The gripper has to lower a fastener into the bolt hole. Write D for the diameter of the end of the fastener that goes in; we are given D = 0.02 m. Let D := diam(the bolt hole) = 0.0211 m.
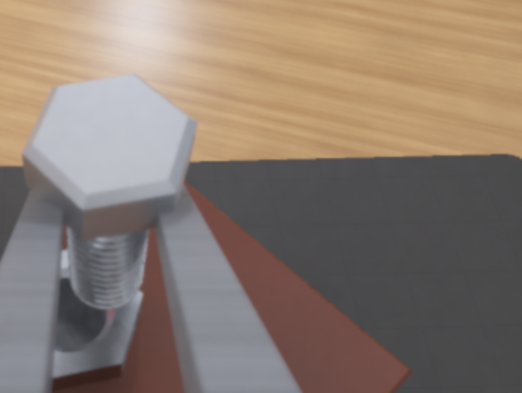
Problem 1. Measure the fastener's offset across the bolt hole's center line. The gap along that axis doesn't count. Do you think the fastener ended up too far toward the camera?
No
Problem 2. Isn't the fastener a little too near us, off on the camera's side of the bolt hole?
No
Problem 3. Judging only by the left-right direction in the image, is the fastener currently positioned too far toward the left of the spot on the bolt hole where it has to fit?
No
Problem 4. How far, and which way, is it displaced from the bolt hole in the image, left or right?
9.9 mm right
